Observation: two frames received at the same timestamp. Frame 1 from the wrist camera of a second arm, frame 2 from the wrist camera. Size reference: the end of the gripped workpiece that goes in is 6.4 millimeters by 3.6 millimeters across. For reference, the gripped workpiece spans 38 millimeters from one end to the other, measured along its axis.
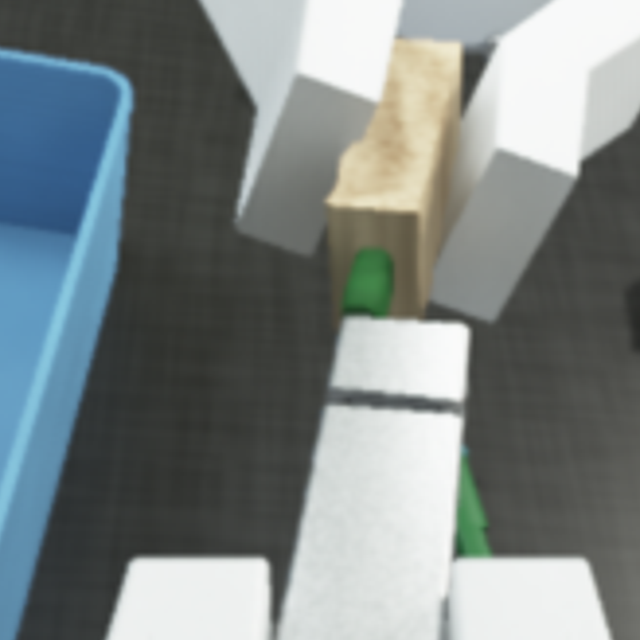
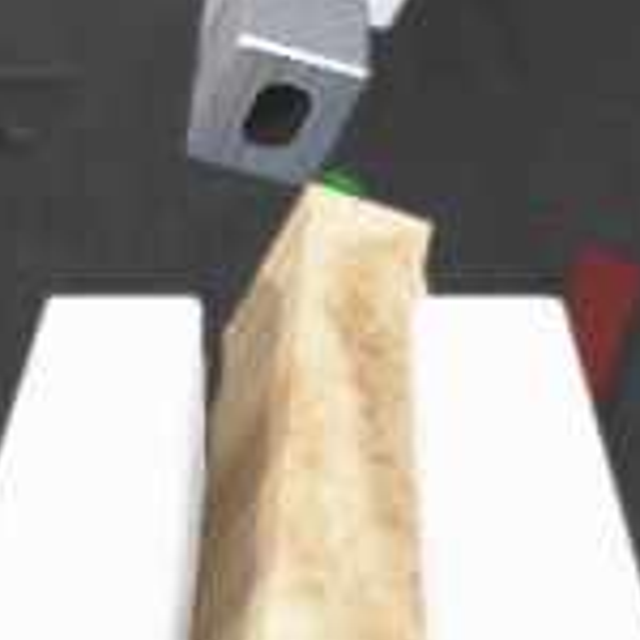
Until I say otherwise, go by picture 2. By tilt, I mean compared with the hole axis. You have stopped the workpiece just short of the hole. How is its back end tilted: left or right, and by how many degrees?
Left, 3°

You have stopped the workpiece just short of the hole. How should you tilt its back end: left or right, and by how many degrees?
Right, 3°

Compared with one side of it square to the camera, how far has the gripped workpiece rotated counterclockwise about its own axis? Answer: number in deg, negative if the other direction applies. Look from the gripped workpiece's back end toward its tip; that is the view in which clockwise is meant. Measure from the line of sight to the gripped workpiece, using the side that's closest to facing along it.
-20

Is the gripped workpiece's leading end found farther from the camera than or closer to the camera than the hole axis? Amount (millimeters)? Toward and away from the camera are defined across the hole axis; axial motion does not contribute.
farther, 2 mm

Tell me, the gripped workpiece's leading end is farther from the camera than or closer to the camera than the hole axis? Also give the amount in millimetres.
farther, 2 mm

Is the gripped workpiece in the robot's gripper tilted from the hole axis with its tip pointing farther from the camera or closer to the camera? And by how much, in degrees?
farther, 4°

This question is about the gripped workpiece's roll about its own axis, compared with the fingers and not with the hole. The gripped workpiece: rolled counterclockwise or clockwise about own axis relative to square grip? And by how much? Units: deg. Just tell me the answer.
clockwise, 22°

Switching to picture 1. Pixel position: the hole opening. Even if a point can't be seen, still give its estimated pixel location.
(403, 379)

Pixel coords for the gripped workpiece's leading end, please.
(359, 328)

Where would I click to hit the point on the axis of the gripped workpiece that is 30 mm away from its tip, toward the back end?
(413, 136)

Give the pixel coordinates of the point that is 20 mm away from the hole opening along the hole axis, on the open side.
(423, 236)

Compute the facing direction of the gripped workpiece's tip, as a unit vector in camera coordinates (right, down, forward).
[-0.19, 0.54, -0.82]

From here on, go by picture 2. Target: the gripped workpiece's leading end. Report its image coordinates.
(330, 200)

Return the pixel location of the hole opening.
(276, 117)

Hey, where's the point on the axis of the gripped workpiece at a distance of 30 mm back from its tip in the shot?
(297, 618)

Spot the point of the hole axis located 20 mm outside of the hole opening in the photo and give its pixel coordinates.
(262, 351)

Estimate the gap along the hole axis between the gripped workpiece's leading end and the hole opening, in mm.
6 mm

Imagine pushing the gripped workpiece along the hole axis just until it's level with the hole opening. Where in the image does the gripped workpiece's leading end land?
(330, 136)

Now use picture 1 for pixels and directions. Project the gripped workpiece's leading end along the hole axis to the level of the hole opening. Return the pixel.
(349, 377)

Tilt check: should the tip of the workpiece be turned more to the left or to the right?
right

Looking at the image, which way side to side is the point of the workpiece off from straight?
Left

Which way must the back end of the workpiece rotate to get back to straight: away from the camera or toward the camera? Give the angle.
Away from the camera, 3°

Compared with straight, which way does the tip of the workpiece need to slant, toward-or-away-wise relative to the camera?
Toward the camera
